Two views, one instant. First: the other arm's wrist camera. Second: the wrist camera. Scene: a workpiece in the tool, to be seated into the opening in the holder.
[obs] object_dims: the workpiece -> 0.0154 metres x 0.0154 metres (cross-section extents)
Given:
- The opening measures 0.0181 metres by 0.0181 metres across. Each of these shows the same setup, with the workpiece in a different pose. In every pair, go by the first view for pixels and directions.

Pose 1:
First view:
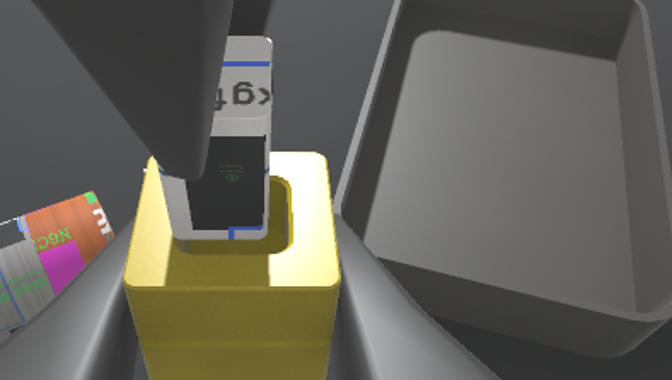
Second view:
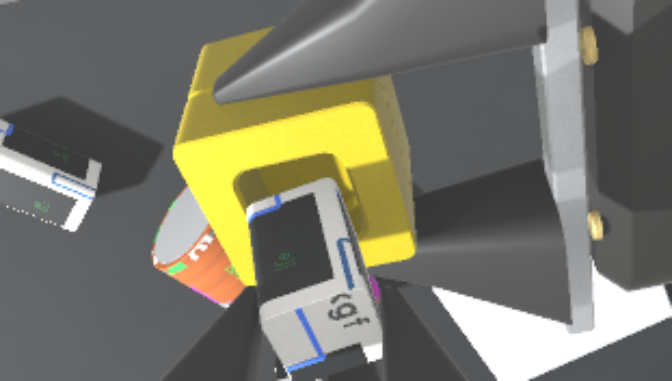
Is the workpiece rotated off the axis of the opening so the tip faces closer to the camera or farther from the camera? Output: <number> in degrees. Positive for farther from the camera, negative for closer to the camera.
+11.0
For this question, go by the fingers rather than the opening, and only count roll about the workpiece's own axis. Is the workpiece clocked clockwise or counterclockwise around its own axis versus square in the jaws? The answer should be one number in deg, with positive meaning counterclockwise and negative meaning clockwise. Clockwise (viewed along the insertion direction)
+17.2
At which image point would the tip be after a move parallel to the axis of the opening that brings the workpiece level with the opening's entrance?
(221, 210)
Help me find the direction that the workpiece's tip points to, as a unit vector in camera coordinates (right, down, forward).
[-0.01, 0.54, 0.84]

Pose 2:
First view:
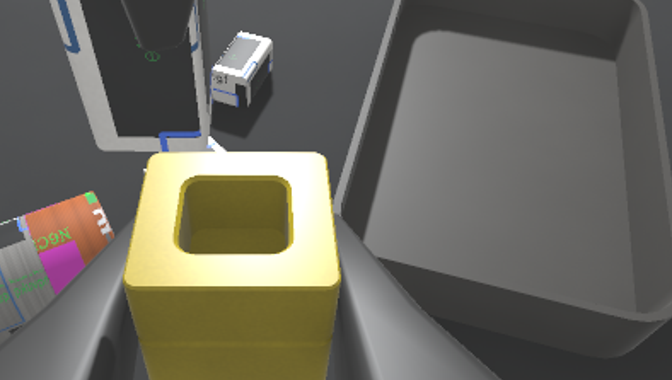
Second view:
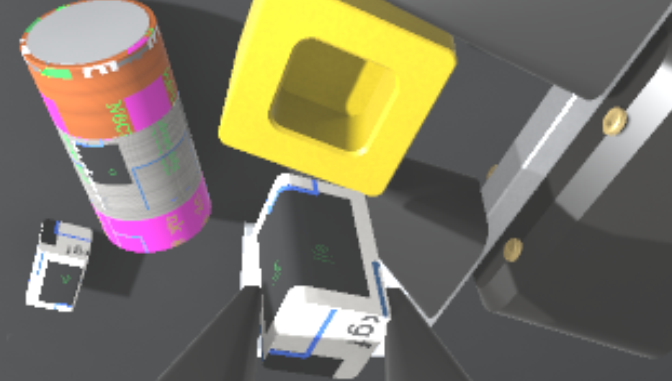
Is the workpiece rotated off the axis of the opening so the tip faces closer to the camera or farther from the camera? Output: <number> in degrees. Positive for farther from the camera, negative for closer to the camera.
+9.0
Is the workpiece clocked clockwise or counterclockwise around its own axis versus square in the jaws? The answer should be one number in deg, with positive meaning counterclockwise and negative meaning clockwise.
-23.4
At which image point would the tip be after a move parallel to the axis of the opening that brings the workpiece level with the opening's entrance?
(173, 212)
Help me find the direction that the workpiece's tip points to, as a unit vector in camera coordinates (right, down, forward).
[-0.01, 0.56, 0.83]

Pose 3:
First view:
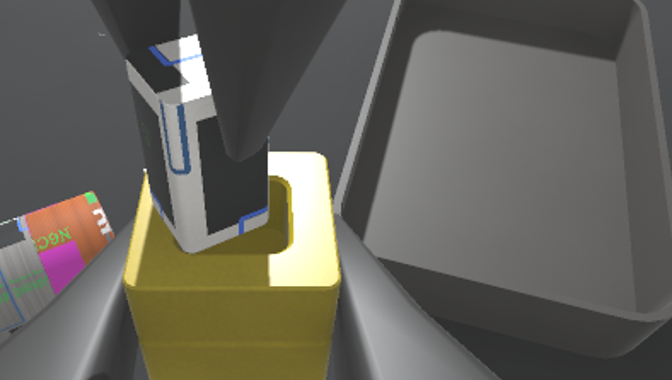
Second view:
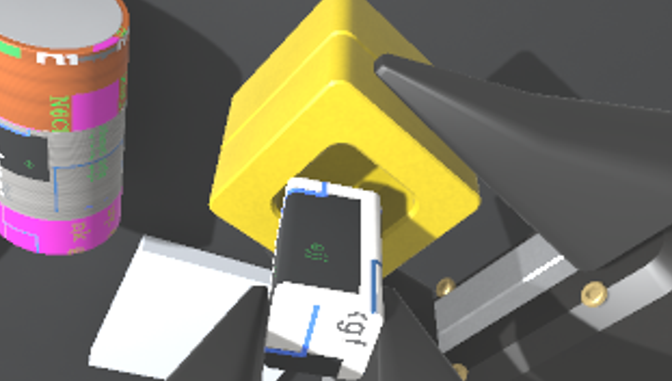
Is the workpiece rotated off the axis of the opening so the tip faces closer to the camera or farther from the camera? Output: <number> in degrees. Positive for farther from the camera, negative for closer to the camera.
0.0
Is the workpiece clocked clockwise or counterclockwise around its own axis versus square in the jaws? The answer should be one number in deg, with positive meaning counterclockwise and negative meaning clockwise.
-12.5
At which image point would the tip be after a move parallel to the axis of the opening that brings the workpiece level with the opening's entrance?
(209, 211)
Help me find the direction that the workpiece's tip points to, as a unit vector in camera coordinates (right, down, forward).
[0.00, 0.69, 0.73]
